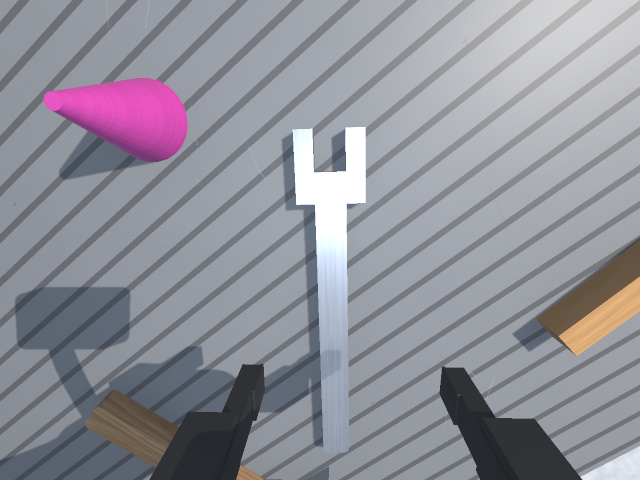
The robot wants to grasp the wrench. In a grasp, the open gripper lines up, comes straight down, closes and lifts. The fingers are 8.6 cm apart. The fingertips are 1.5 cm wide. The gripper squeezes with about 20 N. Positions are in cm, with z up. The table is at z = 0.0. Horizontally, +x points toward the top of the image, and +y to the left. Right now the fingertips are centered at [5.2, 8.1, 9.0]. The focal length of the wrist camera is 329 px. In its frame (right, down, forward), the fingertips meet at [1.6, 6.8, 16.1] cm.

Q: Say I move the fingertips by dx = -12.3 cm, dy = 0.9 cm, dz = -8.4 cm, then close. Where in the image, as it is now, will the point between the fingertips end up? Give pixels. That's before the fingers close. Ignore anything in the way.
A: [331, 442]

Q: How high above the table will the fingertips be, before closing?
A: 0.6 cm

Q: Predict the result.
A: It swings in the fingers, since they grip too far from its center of mass.
